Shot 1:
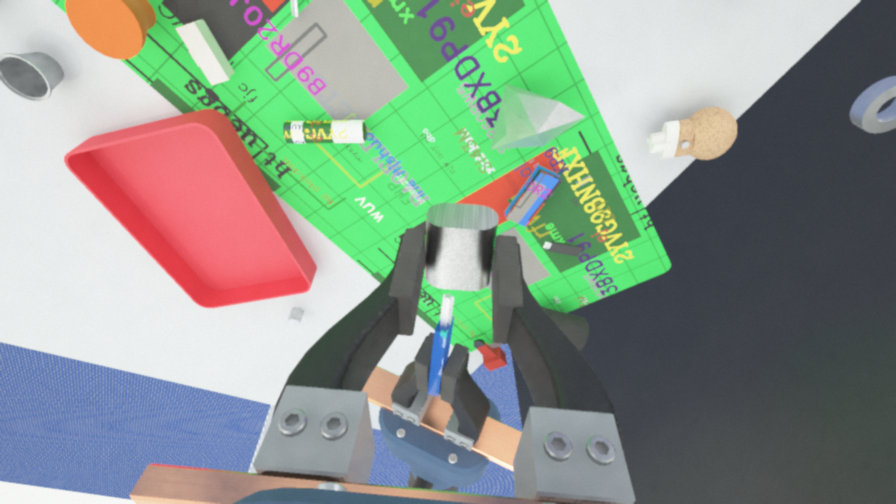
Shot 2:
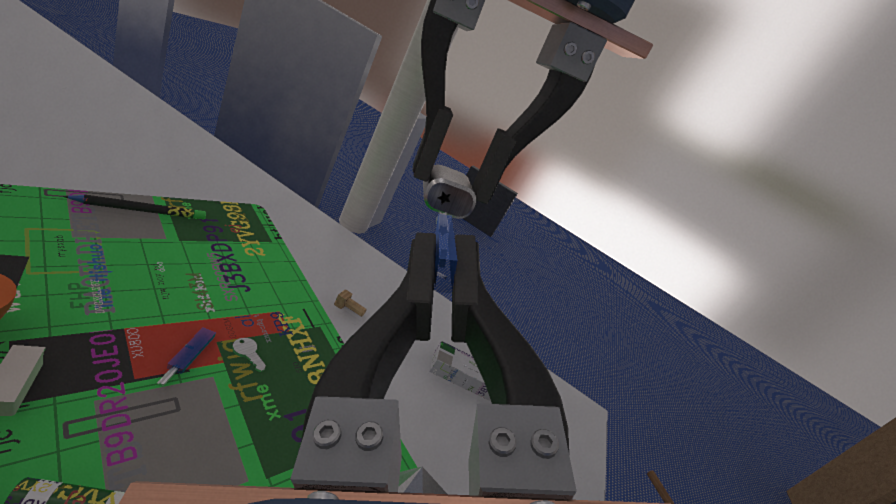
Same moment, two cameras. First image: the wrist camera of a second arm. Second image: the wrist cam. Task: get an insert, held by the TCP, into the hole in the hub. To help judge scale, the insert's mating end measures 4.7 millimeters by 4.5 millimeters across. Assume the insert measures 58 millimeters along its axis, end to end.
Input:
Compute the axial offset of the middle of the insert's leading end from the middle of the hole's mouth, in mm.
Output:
13
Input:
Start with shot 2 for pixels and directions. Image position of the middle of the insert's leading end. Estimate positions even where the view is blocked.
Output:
(442, 215)
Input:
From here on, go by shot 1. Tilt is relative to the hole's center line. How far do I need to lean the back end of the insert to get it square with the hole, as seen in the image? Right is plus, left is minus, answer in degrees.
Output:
3°
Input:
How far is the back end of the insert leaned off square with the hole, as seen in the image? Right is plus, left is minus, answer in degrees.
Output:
-3°
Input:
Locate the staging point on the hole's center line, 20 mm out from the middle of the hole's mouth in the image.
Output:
(447, 315)
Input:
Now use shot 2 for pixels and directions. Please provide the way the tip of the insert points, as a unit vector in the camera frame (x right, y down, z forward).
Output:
[-0.03, -0.39, 0.92]
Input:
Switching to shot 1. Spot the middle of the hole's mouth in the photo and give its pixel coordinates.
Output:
(449, 277)
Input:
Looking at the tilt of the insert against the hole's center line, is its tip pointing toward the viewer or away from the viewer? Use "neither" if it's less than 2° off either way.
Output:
neither
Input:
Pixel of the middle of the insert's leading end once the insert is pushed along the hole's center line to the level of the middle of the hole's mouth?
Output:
(449, 270)
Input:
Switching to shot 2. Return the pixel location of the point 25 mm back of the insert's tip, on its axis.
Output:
(443, 236)
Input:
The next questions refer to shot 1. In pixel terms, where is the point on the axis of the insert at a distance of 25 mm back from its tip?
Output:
(442, 338)
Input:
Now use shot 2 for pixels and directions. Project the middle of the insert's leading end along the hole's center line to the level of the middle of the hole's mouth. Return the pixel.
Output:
(440, 205)
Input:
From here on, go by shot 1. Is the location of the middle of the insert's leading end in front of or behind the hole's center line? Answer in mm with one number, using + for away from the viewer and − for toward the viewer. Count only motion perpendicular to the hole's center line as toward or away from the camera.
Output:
4
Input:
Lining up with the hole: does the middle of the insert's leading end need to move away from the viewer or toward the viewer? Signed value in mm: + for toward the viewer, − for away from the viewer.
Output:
4
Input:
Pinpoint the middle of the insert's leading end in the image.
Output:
(448, 296)
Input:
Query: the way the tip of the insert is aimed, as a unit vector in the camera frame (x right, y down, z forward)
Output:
[0.10, -0.81, -0.58]
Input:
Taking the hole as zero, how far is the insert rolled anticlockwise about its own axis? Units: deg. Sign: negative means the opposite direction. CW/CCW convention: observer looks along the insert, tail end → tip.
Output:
13
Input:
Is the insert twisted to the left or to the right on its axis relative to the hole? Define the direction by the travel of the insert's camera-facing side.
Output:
left
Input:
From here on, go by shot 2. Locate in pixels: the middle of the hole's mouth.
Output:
(444, 198)
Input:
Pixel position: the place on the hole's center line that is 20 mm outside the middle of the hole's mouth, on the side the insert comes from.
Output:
(447, 213)
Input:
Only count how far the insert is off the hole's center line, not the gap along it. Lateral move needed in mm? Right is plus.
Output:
2 mm
